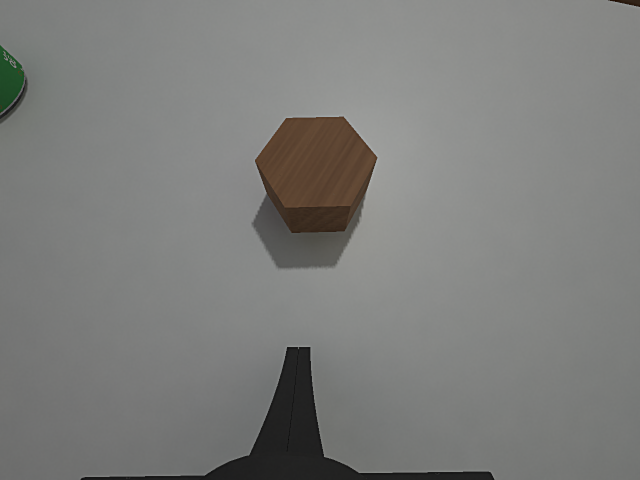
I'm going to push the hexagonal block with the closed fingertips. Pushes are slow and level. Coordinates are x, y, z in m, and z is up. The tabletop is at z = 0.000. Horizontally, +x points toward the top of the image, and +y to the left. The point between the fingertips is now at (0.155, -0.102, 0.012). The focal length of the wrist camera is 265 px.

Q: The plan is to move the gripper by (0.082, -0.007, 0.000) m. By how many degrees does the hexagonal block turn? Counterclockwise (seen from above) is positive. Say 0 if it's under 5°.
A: 0
